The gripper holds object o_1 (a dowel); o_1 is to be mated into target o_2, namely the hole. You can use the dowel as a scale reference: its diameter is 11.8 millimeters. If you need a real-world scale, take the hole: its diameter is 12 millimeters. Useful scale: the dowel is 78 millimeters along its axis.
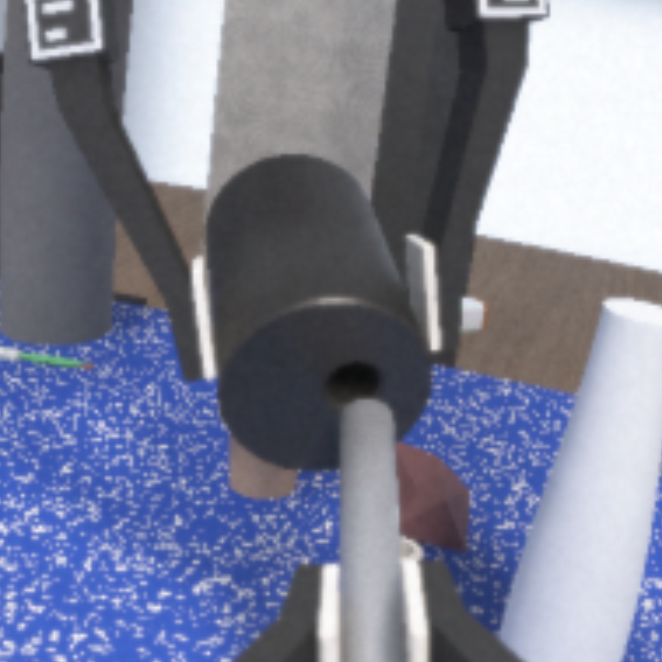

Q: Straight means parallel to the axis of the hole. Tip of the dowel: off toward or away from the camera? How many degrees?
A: Away, 3°
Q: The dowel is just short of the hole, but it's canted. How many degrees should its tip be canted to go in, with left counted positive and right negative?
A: +9°
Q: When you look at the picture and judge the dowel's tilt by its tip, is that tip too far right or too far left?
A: The tip is too far right.
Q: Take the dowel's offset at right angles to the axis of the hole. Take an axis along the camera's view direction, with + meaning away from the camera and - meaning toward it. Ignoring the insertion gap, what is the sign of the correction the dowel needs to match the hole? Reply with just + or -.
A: -
